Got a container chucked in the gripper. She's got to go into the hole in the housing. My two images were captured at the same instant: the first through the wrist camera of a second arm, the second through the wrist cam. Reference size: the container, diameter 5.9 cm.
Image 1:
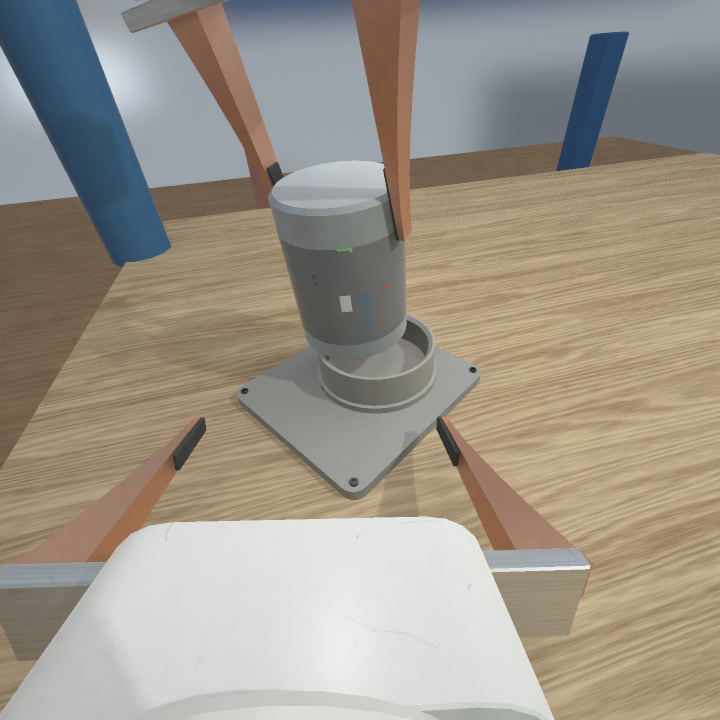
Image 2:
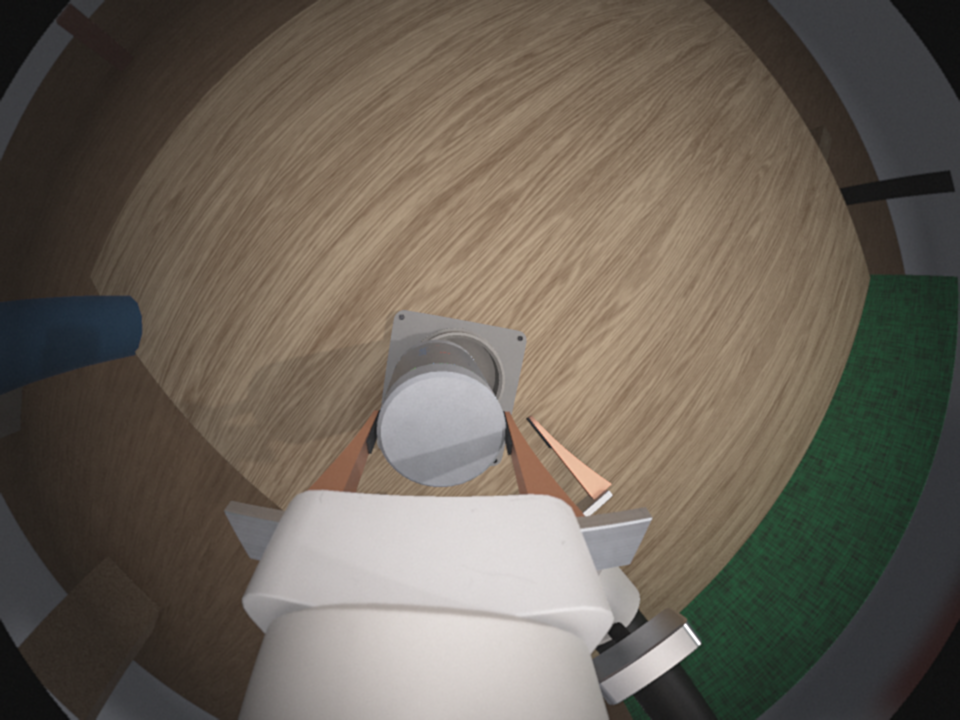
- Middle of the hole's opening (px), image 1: (375, 339)
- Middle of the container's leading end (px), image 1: (355, 326)
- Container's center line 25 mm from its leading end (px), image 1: (350, 290)
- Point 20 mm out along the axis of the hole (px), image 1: (374, 309)
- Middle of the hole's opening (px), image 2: (456, 381)
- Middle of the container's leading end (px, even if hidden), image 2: (436, 382)
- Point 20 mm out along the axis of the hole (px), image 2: (458, 388)
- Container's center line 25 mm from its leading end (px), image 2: (437, 394)
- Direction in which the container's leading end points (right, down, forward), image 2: [-0.15, -0.24, 0.96]
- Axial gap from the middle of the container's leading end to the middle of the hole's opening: 4.3 mm
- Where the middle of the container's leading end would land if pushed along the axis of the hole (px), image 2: (436, 381)
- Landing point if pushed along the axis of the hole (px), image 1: (356, 332)

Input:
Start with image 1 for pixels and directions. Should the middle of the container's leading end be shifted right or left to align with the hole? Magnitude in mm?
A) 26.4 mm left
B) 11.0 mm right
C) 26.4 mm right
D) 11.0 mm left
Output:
B

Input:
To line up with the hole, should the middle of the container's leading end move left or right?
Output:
Right

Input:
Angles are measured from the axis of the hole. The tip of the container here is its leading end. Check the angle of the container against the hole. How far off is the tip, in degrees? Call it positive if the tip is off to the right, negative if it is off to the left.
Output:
+2°

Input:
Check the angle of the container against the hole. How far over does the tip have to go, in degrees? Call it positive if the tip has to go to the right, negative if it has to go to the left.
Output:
-2°

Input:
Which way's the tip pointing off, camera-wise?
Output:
Away from the camera.

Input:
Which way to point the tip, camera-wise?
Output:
Toward the camera.

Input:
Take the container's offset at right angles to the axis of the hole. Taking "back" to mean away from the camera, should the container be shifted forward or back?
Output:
forward

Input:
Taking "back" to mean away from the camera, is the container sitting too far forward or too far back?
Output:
too far back
